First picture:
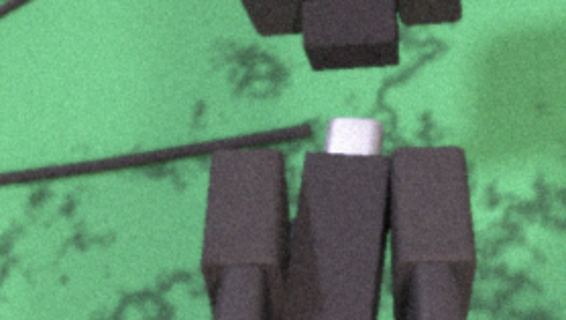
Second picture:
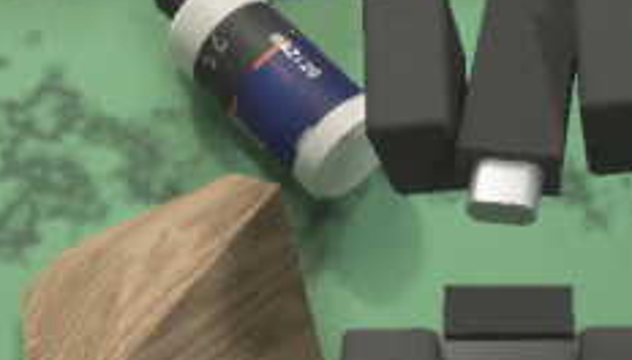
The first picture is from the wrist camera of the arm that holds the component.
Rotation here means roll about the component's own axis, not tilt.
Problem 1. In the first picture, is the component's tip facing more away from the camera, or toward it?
Away
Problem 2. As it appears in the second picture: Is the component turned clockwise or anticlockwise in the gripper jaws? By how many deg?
Clockwise, 7°
